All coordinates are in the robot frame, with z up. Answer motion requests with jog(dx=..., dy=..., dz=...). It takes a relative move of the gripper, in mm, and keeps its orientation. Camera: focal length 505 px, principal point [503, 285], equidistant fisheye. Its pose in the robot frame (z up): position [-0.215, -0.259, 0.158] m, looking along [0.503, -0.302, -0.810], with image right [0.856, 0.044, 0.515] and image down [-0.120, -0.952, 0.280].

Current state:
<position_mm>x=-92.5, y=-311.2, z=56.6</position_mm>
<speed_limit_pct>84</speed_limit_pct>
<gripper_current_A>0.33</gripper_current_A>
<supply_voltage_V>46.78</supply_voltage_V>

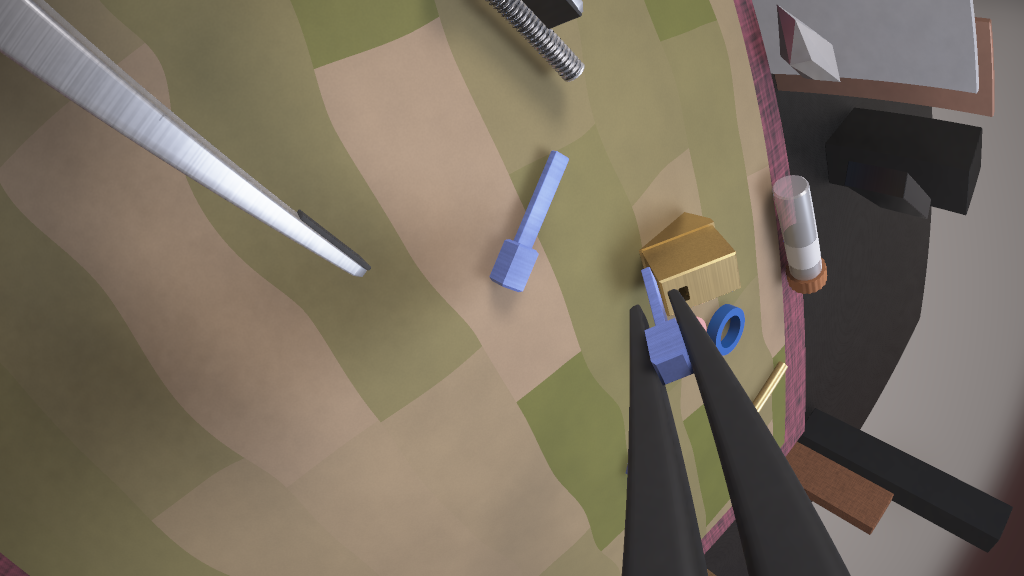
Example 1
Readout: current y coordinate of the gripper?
-311.2 mm

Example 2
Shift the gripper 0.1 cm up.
jog(dx=0.0, dy=0.0, dz=1.0)
